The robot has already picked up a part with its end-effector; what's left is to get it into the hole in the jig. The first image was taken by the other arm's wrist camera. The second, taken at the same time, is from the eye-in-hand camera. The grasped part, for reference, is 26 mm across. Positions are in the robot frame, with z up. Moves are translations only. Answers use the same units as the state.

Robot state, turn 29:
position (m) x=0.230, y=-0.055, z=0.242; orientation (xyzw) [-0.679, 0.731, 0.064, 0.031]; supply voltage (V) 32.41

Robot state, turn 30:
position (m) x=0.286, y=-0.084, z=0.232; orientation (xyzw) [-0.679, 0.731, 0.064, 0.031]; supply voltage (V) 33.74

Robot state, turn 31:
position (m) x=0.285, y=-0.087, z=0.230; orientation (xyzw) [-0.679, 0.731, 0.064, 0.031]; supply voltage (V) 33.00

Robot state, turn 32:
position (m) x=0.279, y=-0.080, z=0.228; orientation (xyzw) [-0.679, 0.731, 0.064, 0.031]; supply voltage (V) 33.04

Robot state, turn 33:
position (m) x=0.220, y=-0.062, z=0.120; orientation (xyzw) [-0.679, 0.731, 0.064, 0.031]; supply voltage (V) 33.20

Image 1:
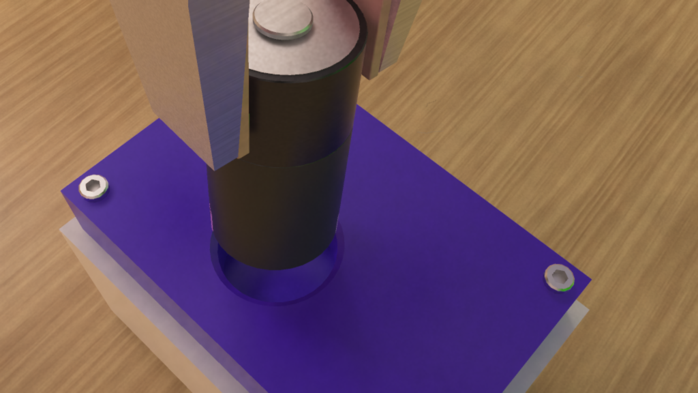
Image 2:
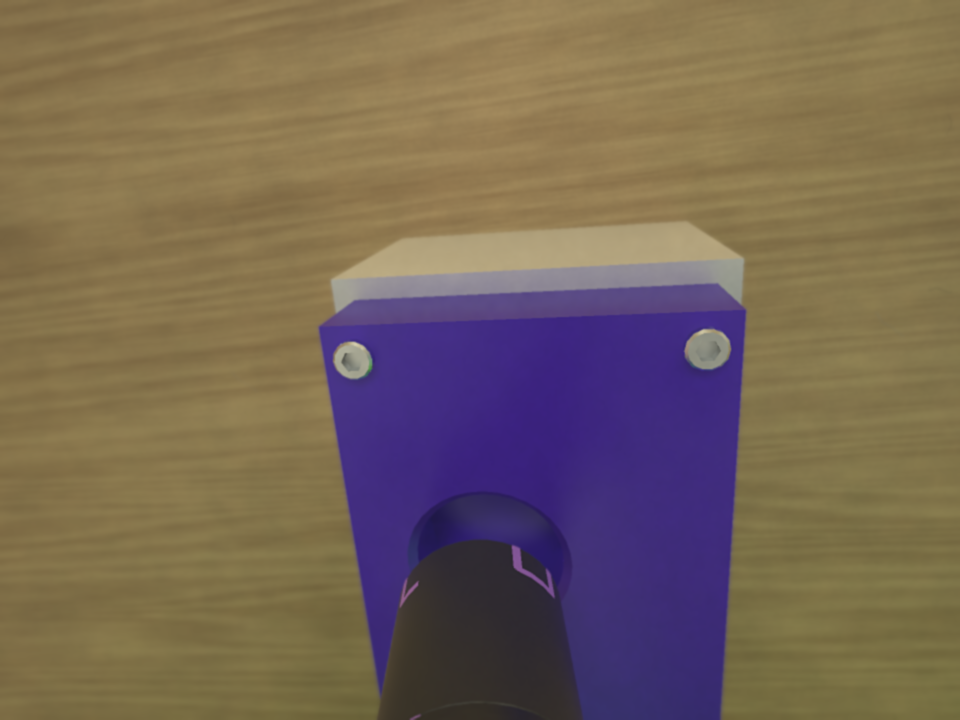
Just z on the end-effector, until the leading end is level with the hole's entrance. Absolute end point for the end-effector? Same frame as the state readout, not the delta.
x=0.220, y=-0.062, z=0.108

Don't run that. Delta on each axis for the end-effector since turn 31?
x=-0.065, y=0.025, z=-0.110
